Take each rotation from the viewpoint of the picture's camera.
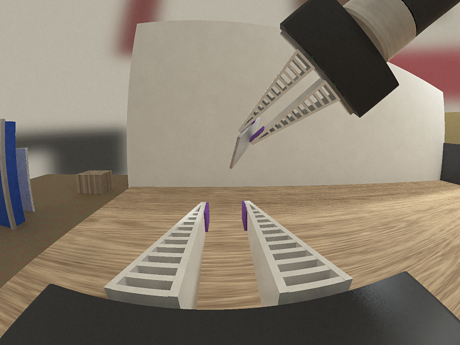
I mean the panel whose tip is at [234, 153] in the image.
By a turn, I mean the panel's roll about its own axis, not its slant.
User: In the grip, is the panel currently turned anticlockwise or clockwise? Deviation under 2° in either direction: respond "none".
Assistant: Anticlockwise
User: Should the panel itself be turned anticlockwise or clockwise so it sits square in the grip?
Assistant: Clockwise
